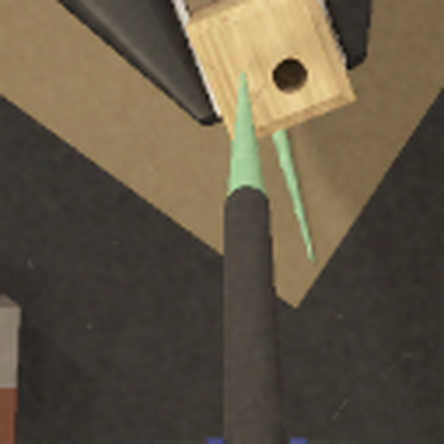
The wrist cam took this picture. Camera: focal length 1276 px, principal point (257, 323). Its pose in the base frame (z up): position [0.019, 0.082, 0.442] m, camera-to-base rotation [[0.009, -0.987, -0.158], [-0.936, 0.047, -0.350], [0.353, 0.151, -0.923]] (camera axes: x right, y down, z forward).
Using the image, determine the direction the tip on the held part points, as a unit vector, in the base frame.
[0.36, -0.31, -0.88]
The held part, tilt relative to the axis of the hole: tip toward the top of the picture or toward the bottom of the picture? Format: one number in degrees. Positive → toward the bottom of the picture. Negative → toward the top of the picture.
-13.4
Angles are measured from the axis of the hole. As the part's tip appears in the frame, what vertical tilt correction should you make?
Tip tilted down
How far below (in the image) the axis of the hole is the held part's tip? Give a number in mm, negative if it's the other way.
-0.6
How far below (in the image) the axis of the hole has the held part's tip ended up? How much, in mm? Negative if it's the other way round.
-0.6
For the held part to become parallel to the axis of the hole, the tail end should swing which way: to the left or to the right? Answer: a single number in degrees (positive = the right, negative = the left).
0.2
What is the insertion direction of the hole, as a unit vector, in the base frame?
[0.14, -0.32, -0.94]
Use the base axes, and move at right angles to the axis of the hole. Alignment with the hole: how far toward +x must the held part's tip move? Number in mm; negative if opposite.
-0.5
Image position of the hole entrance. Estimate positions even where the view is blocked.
(290, 76)
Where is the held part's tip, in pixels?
(242, 74)
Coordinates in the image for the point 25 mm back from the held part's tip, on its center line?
(244, 130)
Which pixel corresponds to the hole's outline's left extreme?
(272, 76)
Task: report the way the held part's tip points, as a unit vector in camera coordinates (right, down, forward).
[-0.02, -0.51, 0.86]
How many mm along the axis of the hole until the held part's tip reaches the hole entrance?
Hard to tell when looking along the axis: about 0 to 7 mm. A side view would help.
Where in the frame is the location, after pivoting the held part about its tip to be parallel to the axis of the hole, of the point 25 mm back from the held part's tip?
(245, 92)
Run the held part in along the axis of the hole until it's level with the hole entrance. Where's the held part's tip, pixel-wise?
(242, 72)
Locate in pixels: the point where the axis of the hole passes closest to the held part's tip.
(291, 78)
